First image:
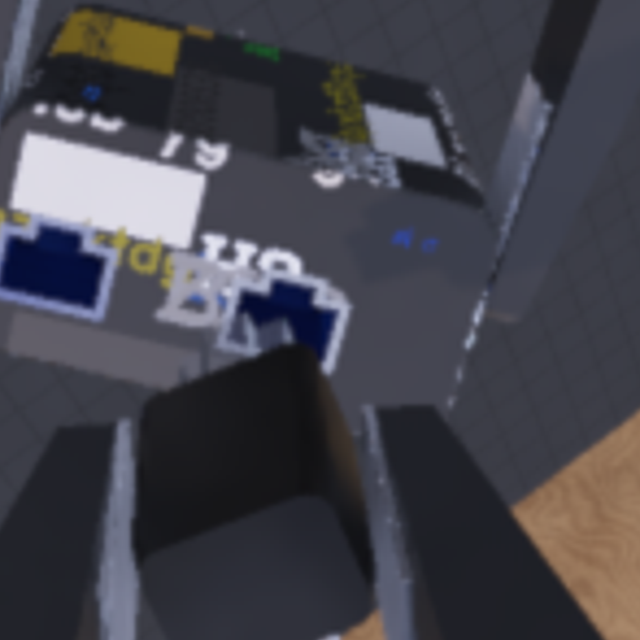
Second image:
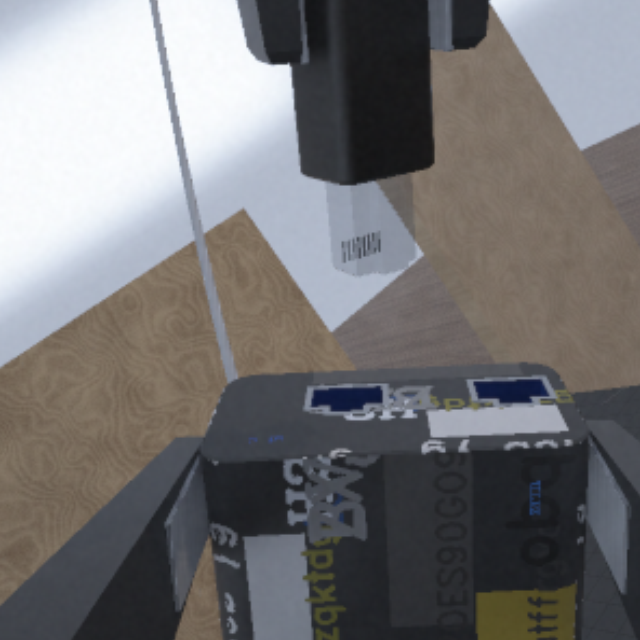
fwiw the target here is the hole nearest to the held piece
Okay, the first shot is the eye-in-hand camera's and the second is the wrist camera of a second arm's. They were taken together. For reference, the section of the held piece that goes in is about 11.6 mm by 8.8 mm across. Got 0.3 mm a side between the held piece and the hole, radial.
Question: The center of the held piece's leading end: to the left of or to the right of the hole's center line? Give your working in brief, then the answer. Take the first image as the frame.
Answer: Tip at [243, 364], hole at [283, 325]
Gap along the axis ≈ 25.1 mm
Pushed straight in, it lands at [246, 275]
Its miss has a component of 36.8 px left
Scale that way ≈ 8.37 px/mm
Offset = 36.8 / 8.37 = 4.4 mm
Answer: Left

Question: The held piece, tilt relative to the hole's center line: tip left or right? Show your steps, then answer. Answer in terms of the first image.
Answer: Tip at [243, 364]
30 mm back along its center line: [251, 500]
If it were straight, that would be at [239, 511]
The difference has a component of 11.2 px right
At about 11.57 px/mm, that's 11.2 / 11.57 = 1.0 mm
Its tail end leans asin(1.0 / 30) = 2° that way, so its tip points left
Answer: Left

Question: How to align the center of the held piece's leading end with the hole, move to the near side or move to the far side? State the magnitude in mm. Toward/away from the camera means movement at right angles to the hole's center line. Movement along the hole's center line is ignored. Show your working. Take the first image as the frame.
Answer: The first image: tip at [243, 364], hole at [283, 325]
The second image: tip at [374, 264], hole at [347, 396]
Let g be the gap along the axis, d the offset away from the first image's camera, and s the offset to the right in the first image
s ≈ -4.4 mm
In the first image it looks 3.9 mm out along the axis: 0.4 g + 0.92 d + 0.03 s = 3.9
In the second image it looks 20.4 mm out along the axis: 0.91 g + 0.42 d - 0.08 s = 20.4
Solving: g = 25.0 mm, d = -6.5 mm
Answer: Far side, 6.5 mm

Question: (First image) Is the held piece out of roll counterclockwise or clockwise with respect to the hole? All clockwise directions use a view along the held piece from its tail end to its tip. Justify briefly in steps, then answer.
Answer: Across its tip, its midline runs from [192, 385] to [295, 344]
Matched to the hole, that would run from [189, 352] to [297, 376]
So it's rolled about 36° counterclockwise
Answer: Counterclockwise

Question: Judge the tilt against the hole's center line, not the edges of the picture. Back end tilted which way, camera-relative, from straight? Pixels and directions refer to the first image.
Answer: Toward the camera.

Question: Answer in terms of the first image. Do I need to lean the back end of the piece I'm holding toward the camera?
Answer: No.
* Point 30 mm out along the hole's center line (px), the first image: [286, 442]
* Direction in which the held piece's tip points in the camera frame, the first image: [-0.02, -0.25, 0.97]
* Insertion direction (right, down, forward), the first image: [0.01, -0.28, 0.96]
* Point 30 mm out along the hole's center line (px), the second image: [337, 228]
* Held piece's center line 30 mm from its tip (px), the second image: [361, 70]
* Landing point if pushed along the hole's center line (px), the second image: [381, 408]

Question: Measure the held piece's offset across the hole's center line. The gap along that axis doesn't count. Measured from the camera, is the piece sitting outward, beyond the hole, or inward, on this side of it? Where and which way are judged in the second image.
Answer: Inward

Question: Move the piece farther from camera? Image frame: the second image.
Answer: Yes

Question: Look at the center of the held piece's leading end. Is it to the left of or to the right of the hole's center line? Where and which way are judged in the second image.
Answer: Right

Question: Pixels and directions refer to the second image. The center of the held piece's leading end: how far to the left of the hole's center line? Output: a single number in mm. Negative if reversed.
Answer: -5.7
